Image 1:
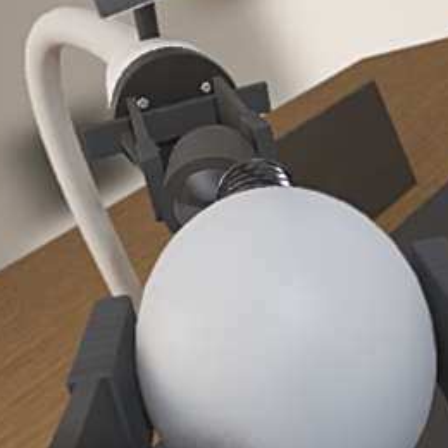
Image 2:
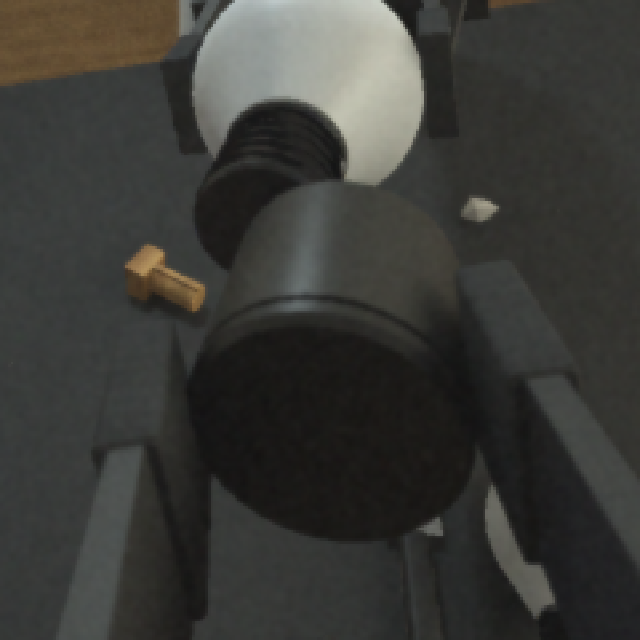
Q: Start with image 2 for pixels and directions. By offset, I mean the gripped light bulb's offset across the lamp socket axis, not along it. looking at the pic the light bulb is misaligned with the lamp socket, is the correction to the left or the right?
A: to the right
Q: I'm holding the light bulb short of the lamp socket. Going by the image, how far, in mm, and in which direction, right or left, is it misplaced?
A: 16 mm, left
